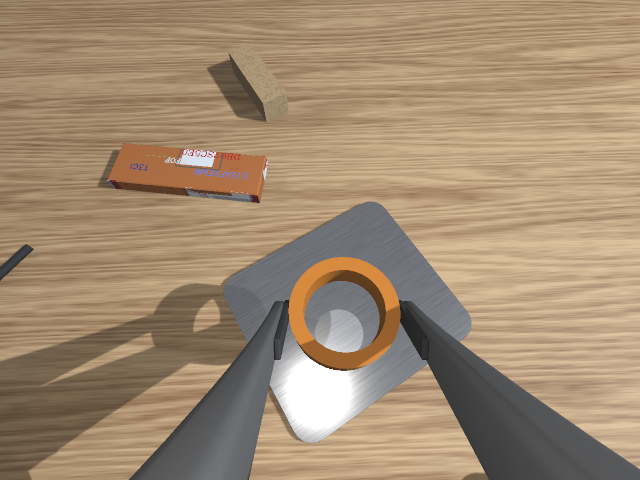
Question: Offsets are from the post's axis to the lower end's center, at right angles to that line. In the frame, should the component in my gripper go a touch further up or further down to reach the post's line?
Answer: down
